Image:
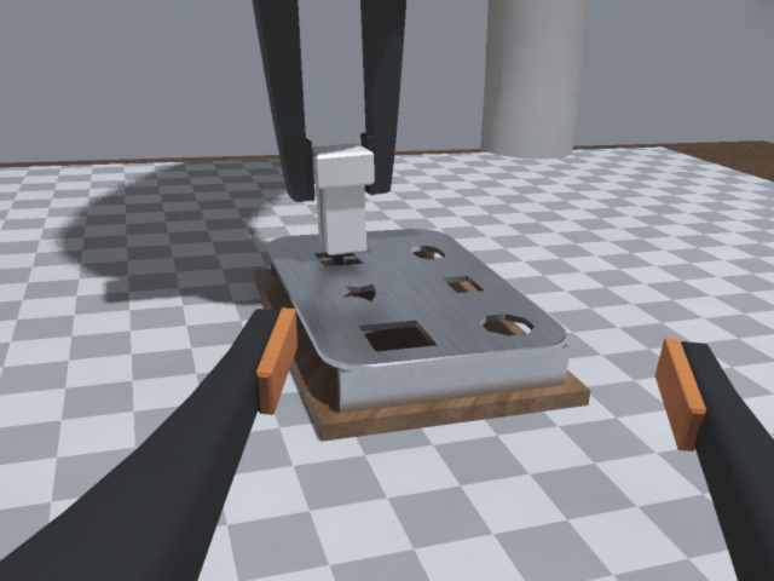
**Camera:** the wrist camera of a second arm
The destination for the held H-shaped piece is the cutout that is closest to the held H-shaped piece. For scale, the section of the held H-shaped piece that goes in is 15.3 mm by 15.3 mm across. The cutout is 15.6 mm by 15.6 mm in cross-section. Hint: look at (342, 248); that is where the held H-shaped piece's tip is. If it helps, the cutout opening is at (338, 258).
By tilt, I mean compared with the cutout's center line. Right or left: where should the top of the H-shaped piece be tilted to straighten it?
right

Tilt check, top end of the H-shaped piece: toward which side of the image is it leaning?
Left
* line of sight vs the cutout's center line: 71°
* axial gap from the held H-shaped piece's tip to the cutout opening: 3.7 mm
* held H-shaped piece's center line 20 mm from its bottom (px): (340, 198)
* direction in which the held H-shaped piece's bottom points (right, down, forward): [0.03, 0.94, 0.34]

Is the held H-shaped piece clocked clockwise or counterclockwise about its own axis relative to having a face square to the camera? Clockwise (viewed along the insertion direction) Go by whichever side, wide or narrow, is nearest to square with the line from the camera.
counterclockwise
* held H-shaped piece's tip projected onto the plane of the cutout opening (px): (342, 257)

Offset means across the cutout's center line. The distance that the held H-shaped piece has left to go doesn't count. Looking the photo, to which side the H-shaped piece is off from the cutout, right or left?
Right

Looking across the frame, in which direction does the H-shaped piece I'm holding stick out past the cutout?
To the right.
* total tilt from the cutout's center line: 4°
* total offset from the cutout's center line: 2.0 mm
